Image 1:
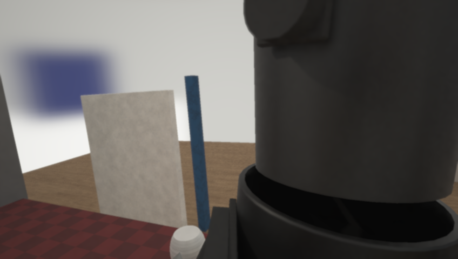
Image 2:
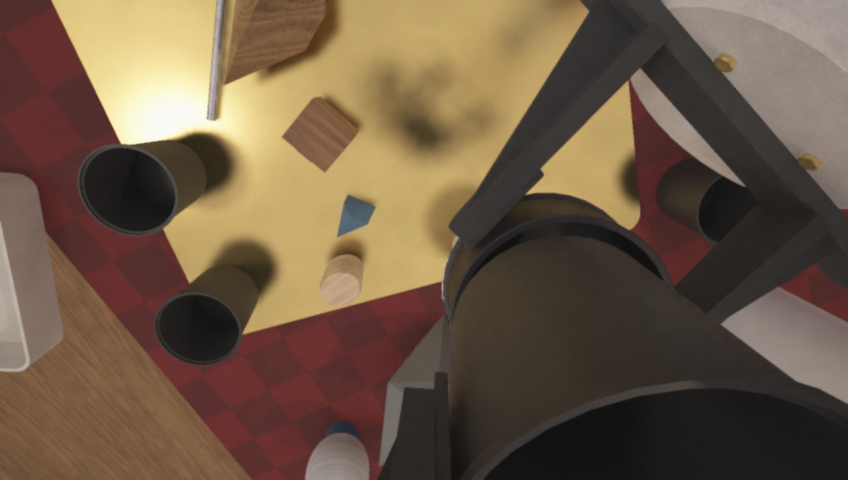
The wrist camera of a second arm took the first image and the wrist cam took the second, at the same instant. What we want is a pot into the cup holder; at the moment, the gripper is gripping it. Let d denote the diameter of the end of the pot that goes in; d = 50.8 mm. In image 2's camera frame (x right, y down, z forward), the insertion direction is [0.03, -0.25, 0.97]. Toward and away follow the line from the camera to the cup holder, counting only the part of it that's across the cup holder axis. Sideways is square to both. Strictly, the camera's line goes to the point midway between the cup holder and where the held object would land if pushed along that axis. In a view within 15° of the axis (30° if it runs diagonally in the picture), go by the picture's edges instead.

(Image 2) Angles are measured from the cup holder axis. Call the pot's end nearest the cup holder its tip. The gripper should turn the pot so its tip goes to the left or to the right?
So the tip goes to the left.

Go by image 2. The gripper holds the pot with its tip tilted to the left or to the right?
The tip is tilted to the right.

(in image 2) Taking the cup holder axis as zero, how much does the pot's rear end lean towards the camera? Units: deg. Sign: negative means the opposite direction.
-4

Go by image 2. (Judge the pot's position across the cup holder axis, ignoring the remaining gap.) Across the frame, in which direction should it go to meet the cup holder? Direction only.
right

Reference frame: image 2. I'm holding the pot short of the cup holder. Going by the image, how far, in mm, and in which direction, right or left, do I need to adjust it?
3 mm, right
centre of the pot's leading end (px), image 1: (339, 169)
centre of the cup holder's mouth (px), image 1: (333, 186)
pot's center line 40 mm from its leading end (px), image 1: (348, 32)
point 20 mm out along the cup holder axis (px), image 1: (343, 119)
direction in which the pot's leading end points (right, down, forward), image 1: [-0.02, 0.99, 0.10]
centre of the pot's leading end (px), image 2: (555, 334)
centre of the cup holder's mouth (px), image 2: (562, 324)
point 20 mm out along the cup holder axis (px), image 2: (588, 366)
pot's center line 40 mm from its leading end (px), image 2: (617, 467)
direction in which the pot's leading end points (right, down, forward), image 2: [0.03, -0.33, 0.94]
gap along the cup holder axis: 5 mm
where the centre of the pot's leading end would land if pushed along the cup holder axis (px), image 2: (550, 325)
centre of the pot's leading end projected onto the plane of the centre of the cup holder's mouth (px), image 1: (337, 183)

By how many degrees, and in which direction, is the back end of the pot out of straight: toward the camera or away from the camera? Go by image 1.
2°, away from the camera
